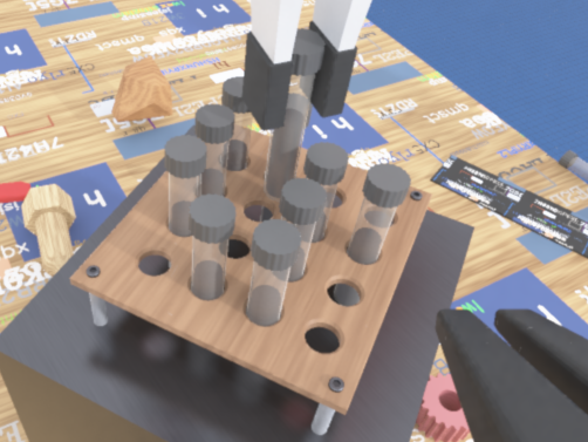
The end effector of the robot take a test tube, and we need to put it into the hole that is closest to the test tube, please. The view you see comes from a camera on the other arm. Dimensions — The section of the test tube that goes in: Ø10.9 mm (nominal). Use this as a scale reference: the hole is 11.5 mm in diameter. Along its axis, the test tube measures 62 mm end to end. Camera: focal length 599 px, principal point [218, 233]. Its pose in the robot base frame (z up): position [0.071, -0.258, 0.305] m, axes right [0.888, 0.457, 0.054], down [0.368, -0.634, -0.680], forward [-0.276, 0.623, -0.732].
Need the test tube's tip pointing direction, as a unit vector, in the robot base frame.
[-0.01, 0.06, -1.00]
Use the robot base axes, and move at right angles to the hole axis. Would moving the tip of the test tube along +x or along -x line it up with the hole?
-x
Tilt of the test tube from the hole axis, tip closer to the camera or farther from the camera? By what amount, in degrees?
4 degrees farther
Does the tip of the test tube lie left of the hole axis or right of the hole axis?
Right
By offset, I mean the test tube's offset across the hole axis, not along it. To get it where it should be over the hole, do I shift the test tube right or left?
left
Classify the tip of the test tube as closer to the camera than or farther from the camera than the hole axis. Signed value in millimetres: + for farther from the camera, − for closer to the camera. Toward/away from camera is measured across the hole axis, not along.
3.1
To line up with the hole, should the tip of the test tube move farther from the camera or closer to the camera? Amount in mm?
3.1 mm closer
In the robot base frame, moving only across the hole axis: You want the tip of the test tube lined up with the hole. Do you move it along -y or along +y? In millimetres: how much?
4.7 mm -y
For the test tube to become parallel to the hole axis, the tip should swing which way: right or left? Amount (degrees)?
1 degree left
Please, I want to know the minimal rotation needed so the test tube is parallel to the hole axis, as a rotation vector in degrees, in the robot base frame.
[-4, 0, 0]
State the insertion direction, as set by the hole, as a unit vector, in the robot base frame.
[0.00, 0.00, -1.00]
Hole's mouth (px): [259, 209]
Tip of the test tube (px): [278, 191]
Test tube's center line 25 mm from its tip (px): [286, 139]
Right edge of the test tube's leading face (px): [291, 193]
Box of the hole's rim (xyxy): [243, 198, 274, 220]
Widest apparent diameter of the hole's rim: 31 px
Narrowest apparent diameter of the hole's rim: 21 px
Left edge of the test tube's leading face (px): [264, 189]
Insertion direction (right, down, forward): [-0.05, 0.68, 0.73]
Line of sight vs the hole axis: 46 degrees
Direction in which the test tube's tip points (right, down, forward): [-0.03, 0.63, 0.77]
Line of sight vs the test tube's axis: 44 degrees
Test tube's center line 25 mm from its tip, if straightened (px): [287, 136]
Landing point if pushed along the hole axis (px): [275, 206]
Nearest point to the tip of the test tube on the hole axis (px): [261, 194]
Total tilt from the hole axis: 4 degrees
